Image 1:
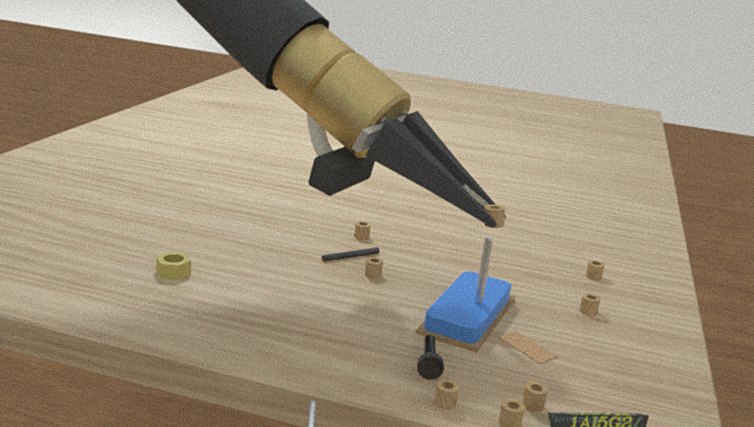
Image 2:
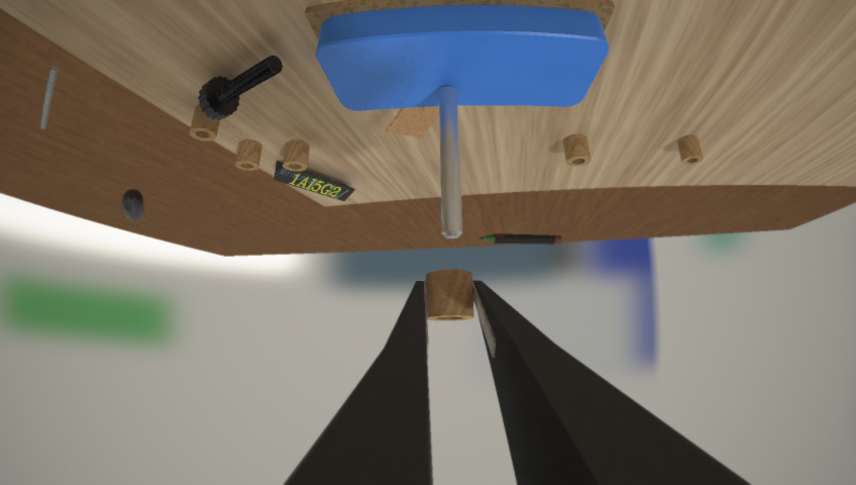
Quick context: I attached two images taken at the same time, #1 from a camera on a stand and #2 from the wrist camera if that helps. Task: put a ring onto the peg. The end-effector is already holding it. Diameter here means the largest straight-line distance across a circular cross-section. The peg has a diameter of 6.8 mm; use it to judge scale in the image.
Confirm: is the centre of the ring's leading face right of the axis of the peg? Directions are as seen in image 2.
No
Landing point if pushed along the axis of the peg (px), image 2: (448, 239)
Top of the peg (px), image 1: (488, 237)
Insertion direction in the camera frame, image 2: [0.00, -0.98, 0.20]
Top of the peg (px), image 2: (452, 237)
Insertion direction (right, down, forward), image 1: [-0.10, 0.93, 0.35]
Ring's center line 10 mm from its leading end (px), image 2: (449, 305)
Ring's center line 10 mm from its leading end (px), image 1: (494, 212)
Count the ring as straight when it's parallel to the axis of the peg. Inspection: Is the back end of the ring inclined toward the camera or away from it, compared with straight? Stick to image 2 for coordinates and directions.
The back end is inclined 7° toward the camera.
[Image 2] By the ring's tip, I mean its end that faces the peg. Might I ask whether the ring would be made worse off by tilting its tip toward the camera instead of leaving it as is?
No
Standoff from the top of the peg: 12 mm
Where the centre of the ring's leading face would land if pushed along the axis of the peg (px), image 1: (492, 239)
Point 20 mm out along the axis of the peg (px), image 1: (492, 214)
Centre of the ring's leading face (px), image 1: (494, 225)
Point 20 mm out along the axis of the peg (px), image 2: (452, 299)
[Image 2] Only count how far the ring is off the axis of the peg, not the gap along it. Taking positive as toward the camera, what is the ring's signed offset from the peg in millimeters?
-3 mm
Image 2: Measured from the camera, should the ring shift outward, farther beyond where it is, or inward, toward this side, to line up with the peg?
Inward
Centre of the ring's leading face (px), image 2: (449, 274)
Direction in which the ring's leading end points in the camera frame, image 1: [0.01, 0.96, 0.29]
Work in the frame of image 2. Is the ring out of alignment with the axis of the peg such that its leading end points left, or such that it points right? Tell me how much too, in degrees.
1° left
